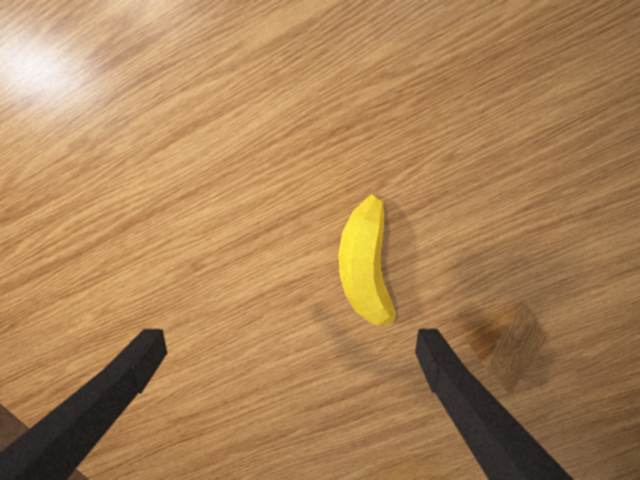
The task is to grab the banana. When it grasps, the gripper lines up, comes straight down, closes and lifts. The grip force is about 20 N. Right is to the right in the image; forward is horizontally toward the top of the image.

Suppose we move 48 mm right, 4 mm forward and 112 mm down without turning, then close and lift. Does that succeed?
Yes

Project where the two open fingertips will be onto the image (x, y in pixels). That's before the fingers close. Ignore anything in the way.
(299, 237) and (436, 237)

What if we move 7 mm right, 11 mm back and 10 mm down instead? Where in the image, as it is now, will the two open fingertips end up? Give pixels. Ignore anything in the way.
(195, 346) and (423, 345)

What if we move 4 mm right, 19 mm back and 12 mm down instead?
(192, 357) and (412, 357)

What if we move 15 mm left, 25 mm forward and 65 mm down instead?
(184, 231) and (361, 231)

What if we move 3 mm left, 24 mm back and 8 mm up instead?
(159, 401) and (407, 400)
